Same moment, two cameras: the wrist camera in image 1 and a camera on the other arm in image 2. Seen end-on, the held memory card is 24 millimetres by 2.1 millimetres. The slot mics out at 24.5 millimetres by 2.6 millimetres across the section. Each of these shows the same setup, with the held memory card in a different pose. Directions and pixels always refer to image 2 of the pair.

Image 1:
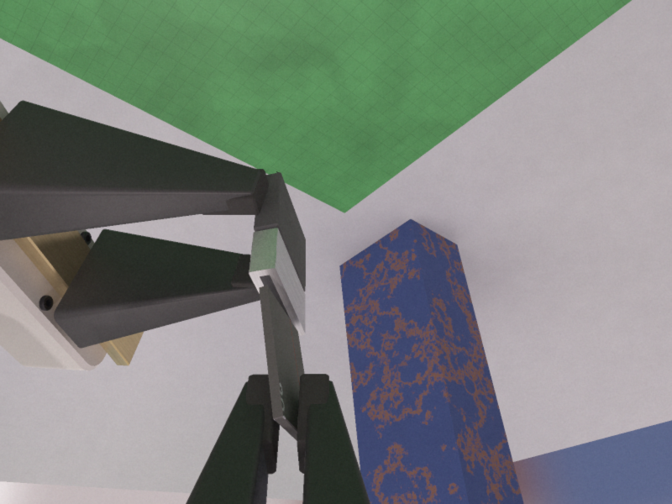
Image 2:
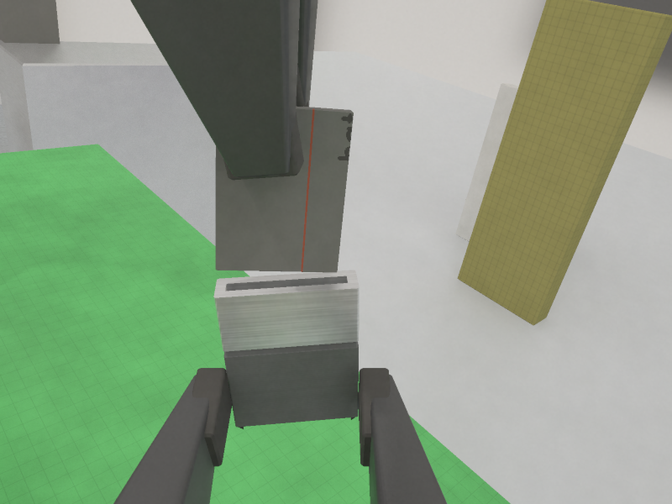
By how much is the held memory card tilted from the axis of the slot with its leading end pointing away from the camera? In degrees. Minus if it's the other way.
-7
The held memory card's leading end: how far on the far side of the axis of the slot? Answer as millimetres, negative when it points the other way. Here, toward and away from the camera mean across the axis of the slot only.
+0.9
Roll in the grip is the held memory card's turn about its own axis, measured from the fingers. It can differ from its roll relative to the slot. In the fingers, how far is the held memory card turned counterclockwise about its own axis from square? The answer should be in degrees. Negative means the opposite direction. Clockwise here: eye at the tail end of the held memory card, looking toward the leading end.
+14
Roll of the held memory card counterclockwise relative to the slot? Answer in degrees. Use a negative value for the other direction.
+3
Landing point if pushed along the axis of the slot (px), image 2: [278, 281]

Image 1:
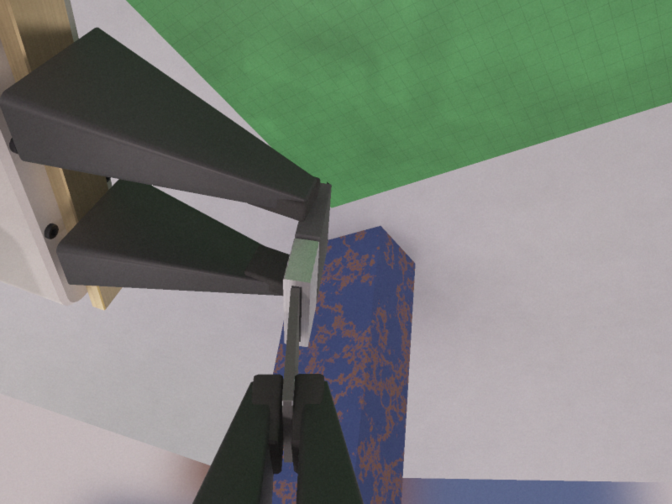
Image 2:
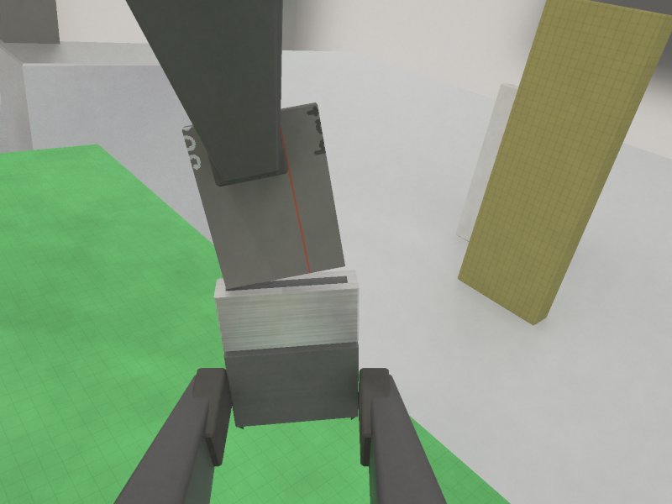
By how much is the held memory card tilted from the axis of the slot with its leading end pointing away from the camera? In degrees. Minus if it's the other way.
-8
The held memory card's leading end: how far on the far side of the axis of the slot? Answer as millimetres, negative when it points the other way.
0.0
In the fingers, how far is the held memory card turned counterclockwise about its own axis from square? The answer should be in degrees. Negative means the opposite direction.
-3
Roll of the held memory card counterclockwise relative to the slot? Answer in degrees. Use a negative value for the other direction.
+1
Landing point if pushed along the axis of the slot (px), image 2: [286, 283]
